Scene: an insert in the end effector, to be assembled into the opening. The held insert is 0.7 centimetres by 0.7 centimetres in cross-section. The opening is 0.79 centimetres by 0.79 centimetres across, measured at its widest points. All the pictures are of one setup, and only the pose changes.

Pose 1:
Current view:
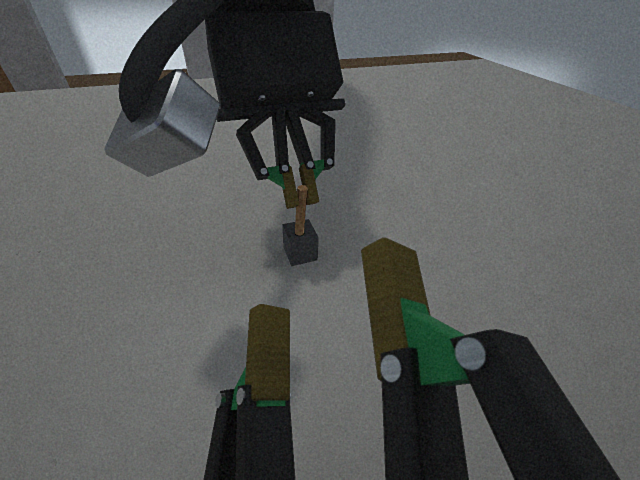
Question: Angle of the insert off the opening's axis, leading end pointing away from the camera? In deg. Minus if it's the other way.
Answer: -0.2
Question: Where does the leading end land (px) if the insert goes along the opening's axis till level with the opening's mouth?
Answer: (299, 232)
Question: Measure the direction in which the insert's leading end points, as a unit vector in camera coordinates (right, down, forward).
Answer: [-0.10, 0.74, 0.66]

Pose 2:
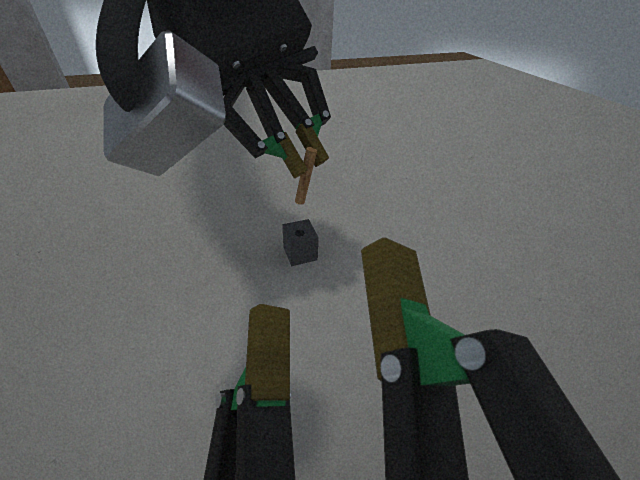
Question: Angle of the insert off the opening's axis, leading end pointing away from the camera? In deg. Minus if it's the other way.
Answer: -3.5
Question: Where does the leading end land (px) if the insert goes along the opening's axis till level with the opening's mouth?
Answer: (299, 230)
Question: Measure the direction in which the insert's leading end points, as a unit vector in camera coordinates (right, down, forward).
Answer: [-0.23, 0.77, 0.60]

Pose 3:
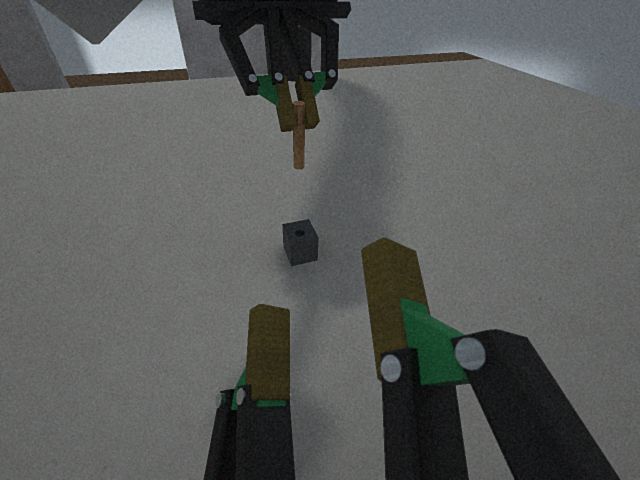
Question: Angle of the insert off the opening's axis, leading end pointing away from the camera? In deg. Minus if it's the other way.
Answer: 0.0
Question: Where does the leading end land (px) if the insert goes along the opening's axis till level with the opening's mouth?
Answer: (299, 233)
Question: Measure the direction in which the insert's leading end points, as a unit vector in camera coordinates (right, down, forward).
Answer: [-0.04, 0.74, 0.67]

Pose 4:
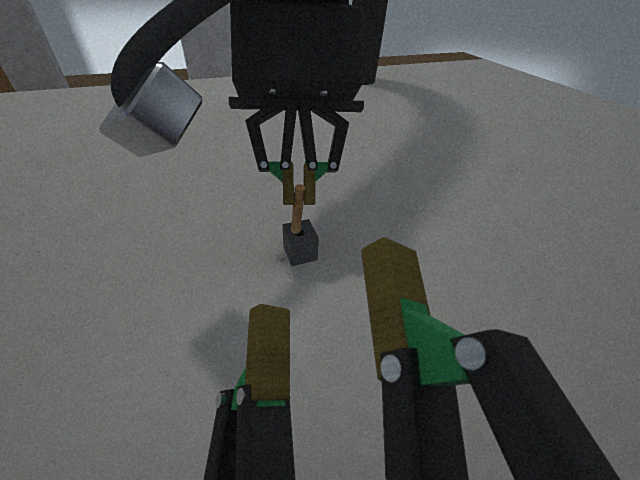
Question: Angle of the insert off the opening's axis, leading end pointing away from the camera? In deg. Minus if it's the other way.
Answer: 2.8
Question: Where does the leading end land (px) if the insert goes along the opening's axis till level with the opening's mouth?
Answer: (295, 232)
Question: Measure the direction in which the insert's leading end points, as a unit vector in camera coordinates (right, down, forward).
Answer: [-0.13, 0.71, 0.70]

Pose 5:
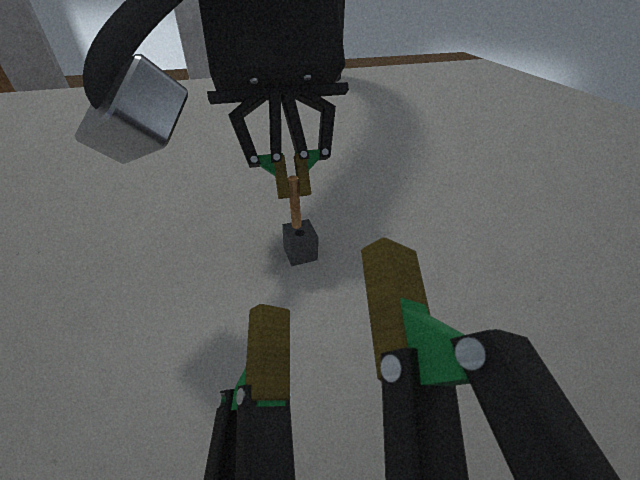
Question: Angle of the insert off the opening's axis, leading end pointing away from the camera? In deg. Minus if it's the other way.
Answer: -0.4
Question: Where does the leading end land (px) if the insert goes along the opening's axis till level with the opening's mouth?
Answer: (296, 236)
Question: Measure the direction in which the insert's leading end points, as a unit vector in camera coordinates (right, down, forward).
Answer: [0.01, 0.74, 0.67]

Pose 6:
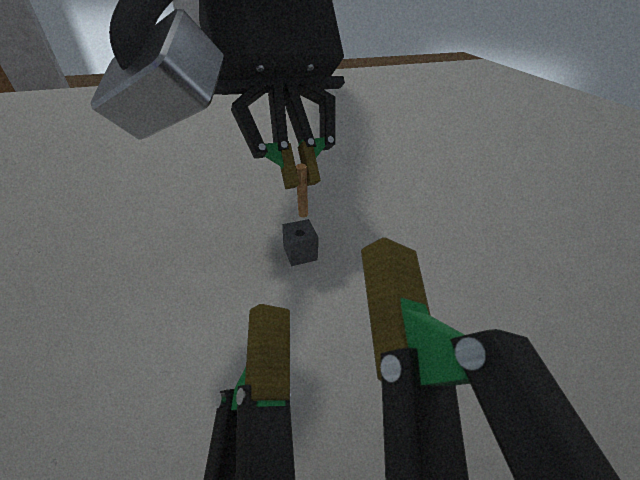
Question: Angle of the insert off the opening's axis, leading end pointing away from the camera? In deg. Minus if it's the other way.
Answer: 2.2
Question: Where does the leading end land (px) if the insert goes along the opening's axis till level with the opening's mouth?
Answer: (303, 232)
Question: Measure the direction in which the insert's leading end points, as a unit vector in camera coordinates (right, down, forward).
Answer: [0.00, 0.72, 0.70]
